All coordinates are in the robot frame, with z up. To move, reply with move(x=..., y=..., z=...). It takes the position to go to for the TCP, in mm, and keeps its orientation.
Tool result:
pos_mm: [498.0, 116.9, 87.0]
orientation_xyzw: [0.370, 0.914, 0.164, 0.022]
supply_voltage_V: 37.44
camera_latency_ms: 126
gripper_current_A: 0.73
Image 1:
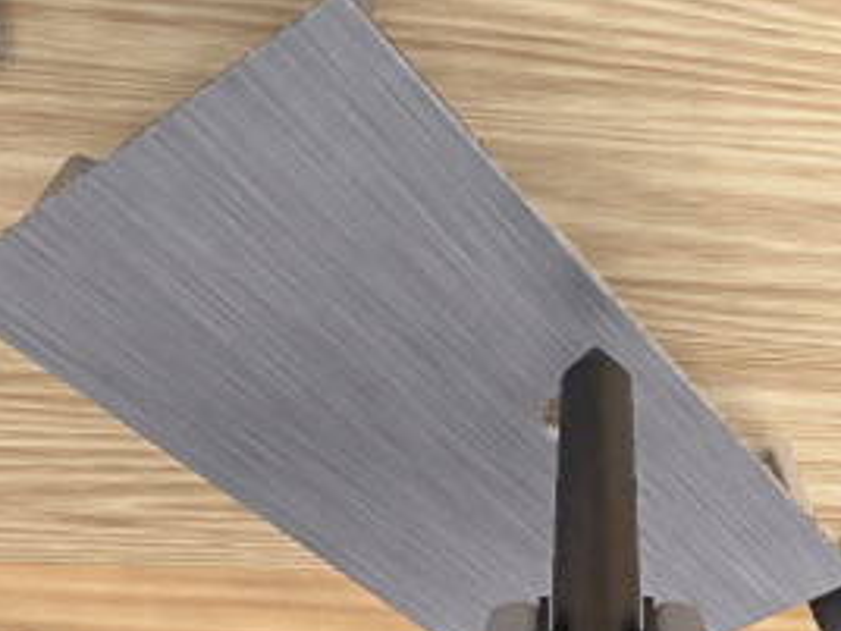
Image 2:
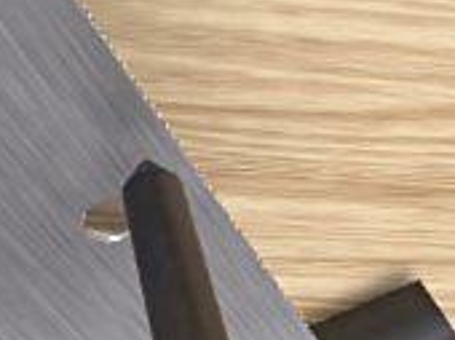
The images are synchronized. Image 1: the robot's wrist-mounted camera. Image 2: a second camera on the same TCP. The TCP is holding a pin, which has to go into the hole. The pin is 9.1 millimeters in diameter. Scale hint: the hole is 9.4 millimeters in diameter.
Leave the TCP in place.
move(x=498.0, y=116.9, z=87.0)

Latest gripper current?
0.73 A
